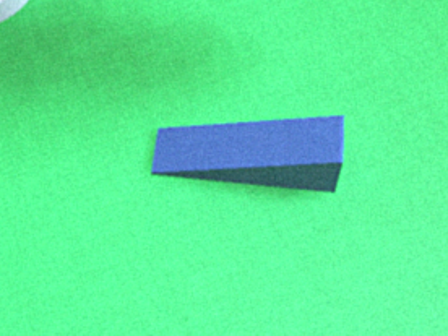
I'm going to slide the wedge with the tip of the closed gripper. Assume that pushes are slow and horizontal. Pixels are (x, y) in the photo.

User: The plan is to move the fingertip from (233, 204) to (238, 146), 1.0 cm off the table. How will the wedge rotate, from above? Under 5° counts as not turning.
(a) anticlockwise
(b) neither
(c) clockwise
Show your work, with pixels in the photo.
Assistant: In the photo, it goes mostly up.
The center of mass is at (271, 153).
The push's line passes left of the center of mass.
Pushing up, left of the center of mass, turns it clockwise.
Answer: c
